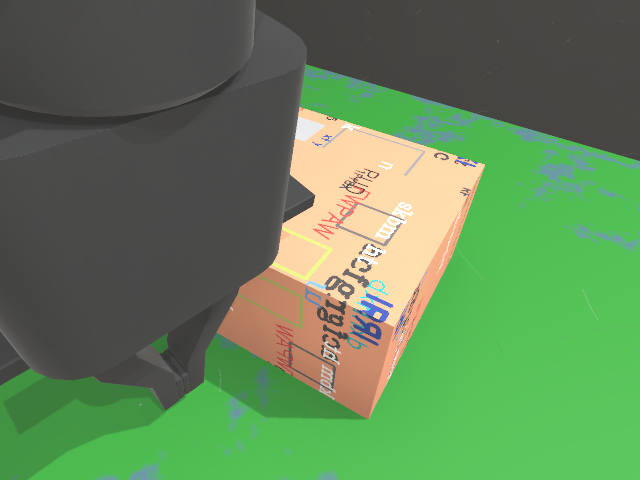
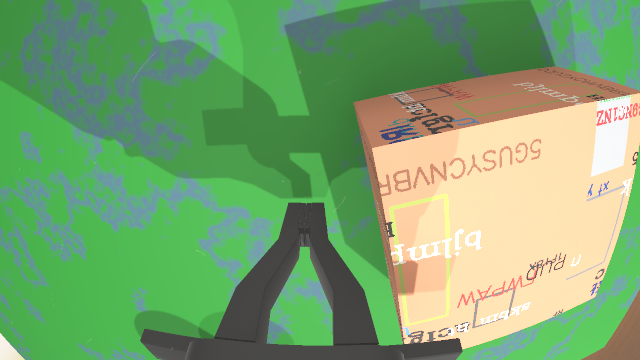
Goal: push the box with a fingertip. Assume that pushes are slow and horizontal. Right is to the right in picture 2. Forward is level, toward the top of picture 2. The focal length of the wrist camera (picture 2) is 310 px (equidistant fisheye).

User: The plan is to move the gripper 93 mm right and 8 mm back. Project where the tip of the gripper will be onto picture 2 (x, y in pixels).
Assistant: [475, 224]

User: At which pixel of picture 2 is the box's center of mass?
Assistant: [500, 211]

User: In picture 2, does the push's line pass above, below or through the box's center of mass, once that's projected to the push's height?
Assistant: Below it

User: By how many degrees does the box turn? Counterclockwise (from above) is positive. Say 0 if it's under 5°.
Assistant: 27
